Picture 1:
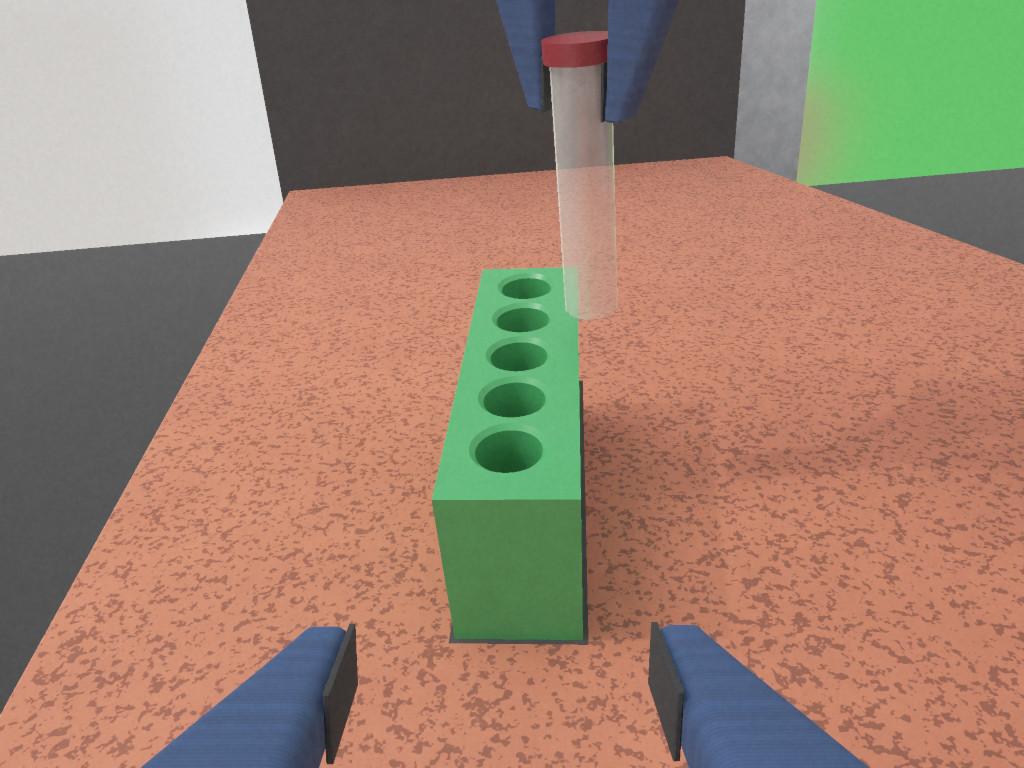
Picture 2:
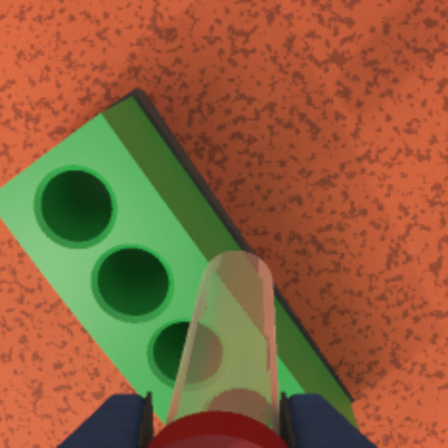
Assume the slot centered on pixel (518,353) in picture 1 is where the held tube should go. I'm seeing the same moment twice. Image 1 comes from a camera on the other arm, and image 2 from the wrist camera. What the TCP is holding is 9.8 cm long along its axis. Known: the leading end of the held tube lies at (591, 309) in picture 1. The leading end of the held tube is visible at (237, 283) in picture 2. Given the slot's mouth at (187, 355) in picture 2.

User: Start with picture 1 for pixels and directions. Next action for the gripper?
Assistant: Tilt the held tube's tail end 2.0° right, pivoting on its tip. Shift the held tube 29 mm left and 14 mm towards the camera. Then guide it straight in.
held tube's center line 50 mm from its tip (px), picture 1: (585, 183)
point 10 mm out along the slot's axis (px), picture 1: (517, 330)
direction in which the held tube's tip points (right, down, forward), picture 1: [0.09, 0.84, 0.54]
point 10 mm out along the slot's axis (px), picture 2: (185, 370)
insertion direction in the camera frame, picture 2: [0.00, -0.21, 0.98]
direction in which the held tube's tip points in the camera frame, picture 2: [0.04, -0.21, 0.98]
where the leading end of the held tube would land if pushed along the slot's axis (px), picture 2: (236, 271)
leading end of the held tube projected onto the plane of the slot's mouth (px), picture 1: (591, 332)

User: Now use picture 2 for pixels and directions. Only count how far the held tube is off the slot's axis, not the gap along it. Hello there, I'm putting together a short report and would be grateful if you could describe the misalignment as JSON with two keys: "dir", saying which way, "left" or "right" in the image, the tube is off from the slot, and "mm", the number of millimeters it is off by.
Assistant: {"dir": "right", "mm": 13}

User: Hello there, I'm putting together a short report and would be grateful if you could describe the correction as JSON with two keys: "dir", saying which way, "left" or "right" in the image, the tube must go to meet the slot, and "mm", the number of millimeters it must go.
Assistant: {"dir": "left", "mm": 13}
